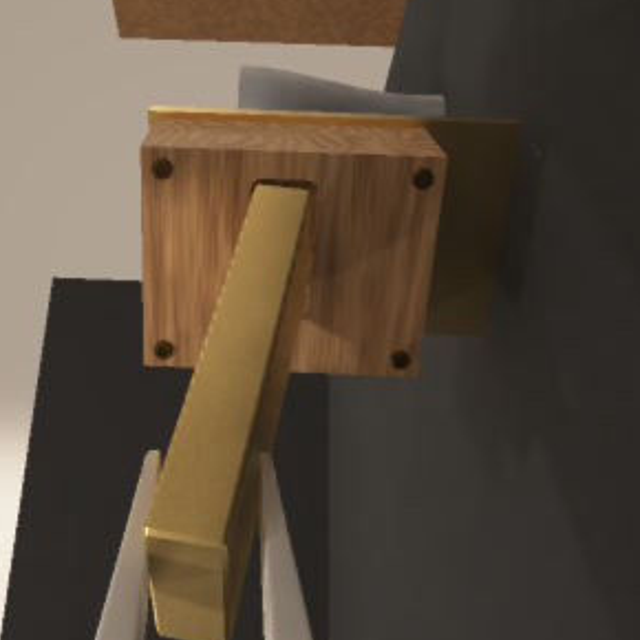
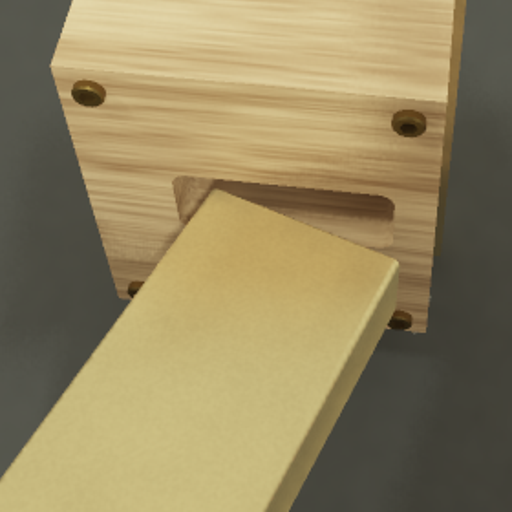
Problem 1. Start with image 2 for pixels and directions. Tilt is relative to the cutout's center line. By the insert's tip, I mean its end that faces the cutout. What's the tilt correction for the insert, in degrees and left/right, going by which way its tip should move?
19° left
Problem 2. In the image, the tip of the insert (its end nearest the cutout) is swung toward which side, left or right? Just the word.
right
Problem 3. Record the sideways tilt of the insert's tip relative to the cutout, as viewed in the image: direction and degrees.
Right, 19°
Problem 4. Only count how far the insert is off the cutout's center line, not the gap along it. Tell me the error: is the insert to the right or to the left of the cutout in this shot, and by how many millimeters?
To the right, 5 millimeters
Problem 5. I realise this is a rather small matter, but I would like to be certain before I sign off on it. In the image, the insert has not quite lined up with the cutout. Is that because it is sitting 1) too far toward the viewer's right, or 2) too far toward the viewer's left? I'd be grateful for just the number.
1
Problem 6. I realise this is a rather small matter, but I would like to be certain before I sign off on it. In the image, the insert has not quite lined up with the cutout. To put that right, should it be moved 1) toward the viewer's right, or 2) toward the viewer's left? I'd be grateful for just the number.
2
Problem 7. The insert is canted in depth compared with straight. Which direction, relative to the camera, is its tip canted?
Away from the camera
